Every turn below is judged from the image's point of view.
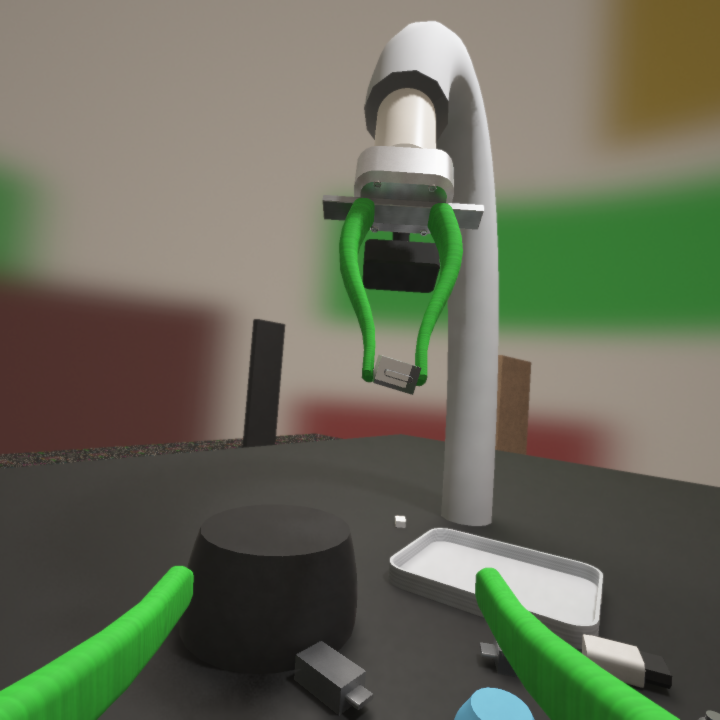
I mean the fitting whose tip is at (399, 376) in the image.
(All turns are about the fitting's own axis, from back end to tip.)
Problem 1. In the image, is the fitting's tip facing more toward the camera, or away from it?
toward
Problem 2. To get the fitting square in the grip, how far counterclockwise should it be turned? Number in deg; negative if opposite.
12.6
